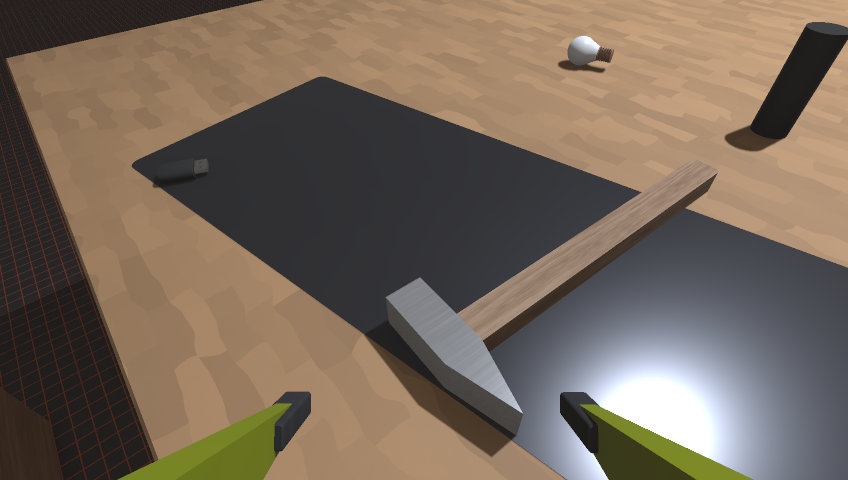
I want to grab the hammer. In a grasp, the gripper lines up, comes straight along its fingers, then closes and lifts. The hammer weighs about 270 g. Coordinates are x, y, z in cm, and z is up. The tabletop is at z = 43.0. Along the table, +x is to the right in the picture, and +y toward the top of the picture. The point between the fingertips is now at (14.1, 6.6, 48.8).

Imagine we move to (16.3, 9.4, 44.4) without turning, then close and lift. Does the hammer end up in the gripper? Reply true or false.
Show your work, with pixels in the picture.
Open fingertips: (392, 385) and (575, 386)
Their height above the table: 1.4 cm
Way in: clear.
The fingers overlap it by 1.3 cm from their tips.
Width at the pads: 2.2 cm
Once gripped, the pads press on it about 15° from head-on.
Weight: about 270 g
Center of mass: (472, 325)
The pads can hold that.
Answer: true

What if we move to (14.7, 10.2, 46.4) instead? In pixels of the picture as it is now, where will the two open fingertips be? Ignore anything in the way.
(350, 345) and (541, 345)

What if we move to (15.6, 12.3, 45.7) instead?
(377, 314) and (550, 314)

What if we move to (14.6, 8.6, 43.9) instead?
(353, 409) and (538, 410)

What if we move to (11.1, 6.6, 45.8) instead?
(245, 439) and (461, 440)

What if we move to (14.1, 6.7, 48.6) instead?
(313, 400) and (557, 401)
